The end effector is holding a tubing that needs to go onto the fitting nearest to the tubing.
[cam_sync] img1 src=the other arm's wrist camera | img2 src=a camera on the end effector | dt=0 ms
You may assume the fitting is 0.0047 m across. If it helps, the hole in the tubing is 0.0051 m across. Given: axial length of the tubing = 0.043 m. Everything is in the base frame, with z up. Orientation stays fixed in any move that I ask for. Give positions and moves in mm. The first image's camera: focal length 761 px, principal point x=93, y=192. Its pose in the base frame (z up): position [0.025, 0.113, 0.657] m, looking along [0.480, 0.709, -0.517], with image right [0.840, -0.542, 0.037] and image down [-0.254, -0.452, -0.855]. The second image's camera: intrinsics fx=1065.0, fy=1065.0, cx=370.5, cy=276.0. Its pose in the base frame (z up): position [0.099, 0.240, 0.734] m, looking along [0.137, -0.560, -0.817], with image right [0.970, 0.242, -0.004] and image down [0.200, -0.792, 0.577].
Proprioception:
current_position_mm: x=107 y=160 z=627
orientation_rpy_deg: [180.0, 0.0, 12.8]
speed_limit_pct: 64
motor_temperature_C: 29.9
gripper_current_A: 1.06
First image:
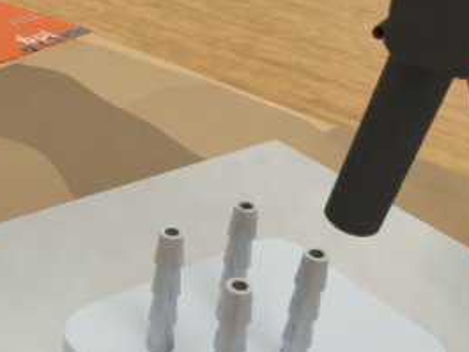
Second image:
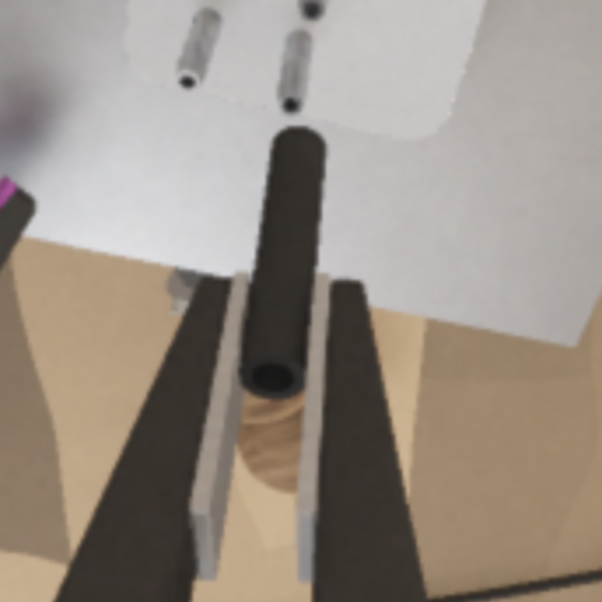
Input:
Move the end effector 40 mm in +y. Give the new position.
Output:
x=107 y=200 z=627
